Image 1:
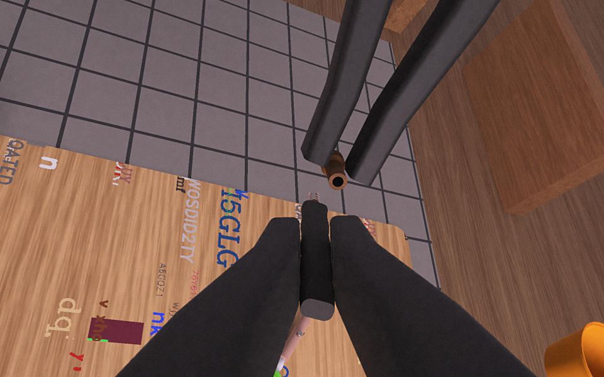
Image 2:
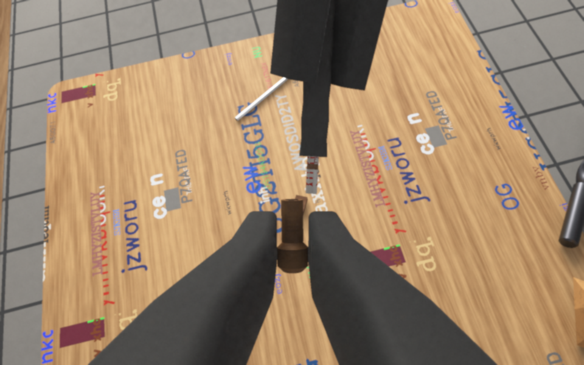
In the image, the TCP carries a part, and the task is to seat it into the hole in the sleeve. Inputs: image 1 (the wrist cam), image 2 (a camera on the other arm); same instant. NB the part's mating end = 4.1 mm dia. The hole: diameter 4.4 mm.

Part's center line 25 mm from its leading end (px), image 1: [314, 225]
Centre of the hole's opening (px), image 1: [337, 181]
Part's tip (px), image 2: [311, 193]
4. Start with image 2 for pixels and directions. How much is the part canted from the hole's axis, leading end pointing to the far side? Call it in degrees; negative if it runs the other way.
-1
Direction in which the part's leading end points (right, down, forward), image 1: [0.01, -0.42, 0.91]
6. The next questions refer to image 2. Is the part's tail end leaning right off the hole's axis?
Yes
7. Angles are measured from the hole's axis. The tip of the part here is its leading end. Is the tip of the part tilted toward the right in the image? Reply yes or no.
no
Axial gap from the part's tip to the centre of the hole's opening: 1 mm
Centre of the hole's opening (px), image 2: [292, 199]
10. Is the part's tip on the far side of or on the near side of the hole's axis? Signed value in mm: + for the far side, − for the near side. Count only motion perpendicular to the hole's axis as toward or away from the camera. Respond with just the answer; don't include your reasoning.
+8
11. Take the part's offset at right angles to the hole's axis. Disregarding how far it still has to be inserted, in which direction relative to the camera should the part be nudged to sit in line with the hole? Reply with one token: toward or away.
toward
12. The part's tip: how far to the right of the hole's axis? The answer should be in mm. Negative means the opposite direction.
+7
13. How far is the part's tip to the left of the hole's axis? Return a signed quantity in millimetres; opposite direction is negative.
-7
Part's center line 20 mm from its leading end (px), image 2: [314, 136]
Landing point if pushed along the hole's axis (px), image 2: [311, 197]
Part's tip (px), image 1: [313, 194]
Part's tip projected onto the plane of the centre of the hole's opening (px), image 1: [313, 193]
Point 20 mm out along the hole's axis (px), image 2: [291, 139]
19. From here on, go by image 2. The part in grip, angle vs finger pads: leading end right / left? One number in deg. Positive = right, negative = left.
0
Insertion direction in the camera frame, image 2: [0.01, 1.00, 0.05]
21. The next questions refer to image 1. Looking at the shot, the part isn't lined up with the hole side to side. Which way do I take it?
Right
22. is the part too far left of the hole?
yes
